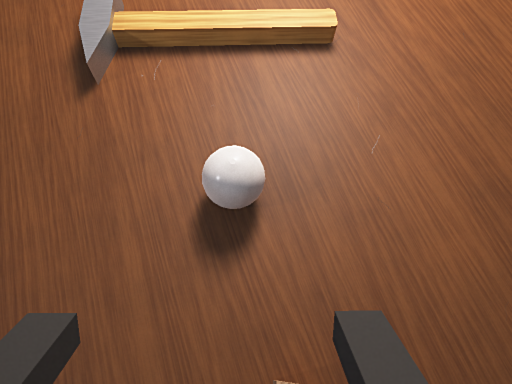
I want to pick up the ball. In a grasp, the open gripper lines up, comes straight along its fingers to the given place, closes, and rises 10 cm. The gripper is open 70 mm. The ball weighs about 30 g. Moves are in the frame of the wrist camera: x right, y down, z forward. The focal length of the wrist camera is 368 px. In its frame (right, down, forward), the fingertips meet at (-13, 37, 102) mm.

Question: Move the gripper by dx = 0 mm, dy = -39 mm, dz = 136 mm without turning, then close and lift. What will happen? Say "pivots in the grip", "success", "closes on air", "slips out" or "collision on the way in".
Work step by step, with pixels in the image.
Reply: Open fingertips: (181, 187) and (289, 188)
Their height above the table: 45 mm
Way in: clear.
Between the pads: nothing. They close 6 mm short of it.
Answer: closes on air

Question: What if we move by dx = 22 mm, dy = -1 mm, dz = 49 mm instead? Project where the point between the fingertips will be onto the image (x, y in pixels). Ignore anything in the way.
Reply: (277, 278)

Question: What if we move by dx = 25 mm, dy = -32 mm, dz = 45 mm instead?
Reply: (285, 203)

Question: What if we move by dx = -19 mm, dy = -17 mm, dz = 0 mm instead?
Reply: (140, 263)

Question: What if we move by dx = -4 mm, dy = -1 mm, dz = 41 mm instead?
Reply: (212, 284)
